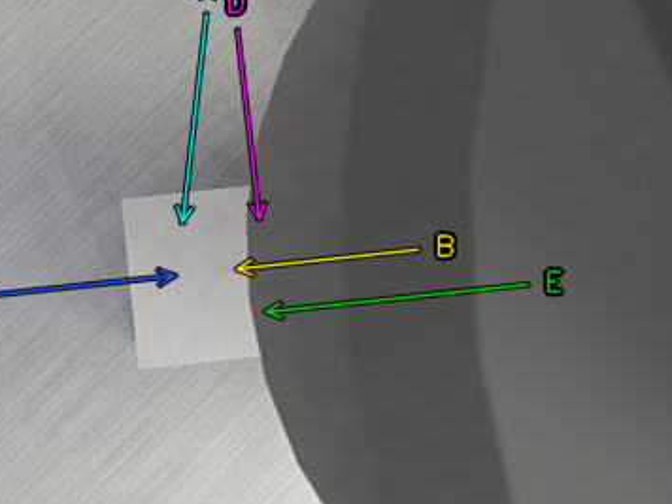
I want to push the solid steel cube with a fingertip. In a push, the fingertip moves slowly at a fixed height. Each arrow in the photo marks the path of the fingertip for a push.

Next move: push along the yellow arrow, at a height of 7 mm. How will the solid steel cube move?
It slides along with almost no turn.

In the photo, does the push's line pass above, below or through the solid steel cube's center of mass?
Through it

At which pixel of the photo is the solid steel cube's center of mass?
(209, 272)

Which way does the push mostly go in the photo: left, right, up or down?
left

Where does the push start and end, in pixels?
From (418, 249) to (237, 269)
